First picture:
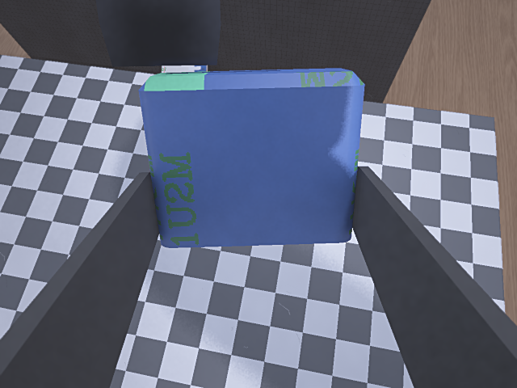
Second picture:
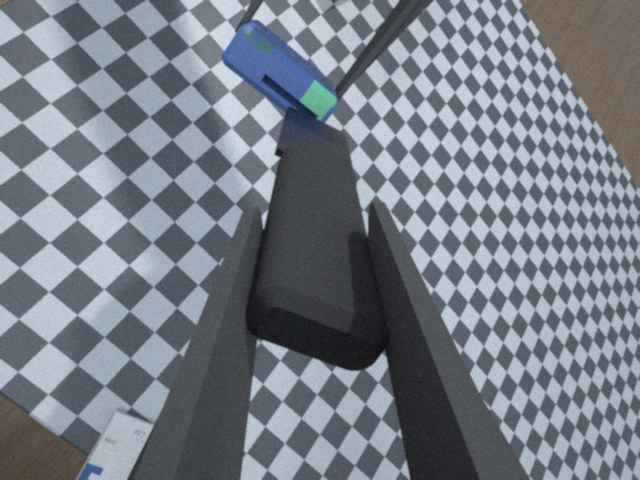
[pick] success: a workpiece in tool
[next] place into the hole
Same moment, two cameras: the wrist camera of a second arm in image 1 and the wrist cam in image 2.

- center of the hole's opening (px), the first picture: (223, 72)
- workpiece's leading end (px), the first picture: (166, 65)
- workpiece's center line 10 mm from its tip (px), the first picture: (161, 13)
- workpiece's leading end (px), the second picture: (315, 120)
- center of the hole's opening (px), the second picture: (290, 98)
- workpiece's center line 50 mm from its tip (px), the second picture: (316, 163)
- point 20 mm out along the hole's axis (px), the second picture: (288, 111)
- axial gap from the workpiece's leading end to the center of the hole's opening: 2 mm
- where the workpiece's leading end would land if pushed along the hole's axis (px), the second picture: (315, 119)
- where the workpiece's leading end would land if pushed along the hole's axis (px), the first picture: (167, 73)

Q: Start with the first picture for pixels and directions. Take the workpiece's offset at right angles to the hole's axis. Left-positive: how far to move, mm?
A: -12 mm

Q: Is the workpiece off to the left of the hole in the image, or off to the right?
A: It's off to the left.

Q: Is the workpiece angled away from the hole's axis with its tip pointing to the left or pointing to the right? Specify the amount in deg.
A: left, 1°

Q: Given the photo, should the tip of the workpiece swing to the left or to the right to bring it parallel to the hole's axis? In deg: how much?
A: right, 1°

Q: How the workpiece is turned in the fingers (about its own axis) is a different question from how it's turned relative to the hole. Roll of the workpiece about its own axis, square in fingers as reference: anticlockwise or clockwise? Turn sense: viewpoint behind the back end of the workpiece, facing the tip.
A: clockwise

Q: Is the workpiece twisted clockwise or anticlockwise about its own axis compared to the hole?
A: anticlockwise

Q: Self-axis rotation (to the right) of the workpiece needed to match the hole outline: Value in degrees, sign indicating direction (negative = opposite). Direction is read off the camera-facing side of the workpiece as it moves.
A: -12
